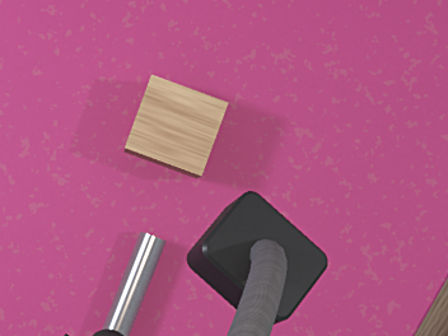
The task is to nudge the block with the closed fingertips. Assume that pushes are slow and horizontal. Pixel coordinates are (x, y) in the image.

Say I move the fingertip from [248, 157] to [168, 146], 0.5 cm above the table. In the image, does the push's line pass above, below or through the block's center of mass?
Below it

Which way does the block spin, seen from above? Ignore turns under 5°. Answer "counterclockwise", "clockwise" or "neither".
clockwise
